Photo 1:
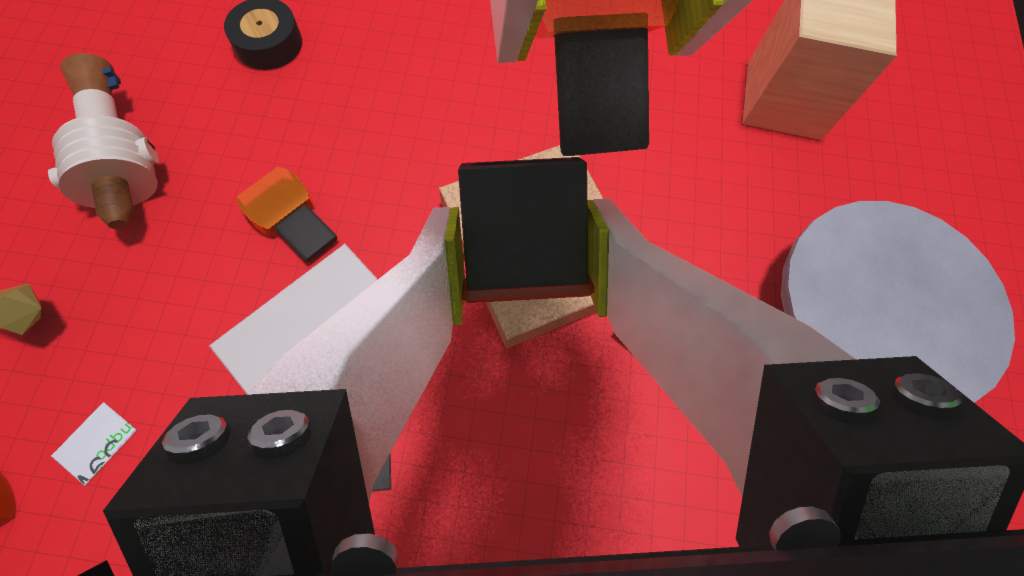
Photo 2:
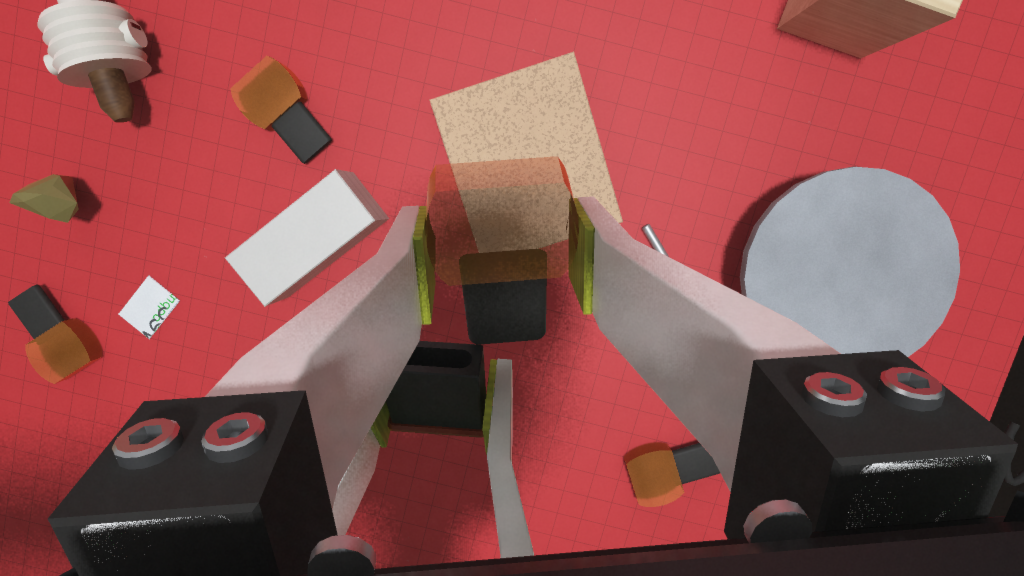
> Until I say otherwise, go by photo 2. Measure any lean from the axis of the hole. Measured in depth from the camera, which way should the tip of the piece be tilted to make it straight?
Away from the camera
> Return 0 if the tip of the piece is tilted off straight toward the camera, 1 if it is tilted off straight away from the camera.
0
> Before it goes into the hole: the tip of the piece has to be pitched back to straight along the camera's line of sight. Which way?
Away from the lens
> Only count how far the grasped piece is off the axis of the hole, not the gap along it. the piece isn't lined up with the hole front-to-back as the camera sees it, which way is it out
back, away from the camera
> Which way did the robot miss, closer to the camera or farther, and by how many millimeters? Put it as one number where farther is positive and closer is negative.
+4.1 mm
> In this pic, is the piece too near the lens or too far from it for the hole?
Too far
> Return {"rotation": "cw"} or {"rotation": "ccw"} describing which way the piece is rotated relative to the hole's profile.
{"rotation": "ccw"}
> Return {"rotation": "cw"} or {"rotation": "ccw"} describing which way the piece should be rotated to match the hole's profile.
{"rotation": "cw"}
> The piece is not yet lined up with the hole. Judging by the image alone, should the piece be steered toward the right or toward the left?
Toward the left
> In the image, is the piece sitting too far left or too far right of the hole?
Right
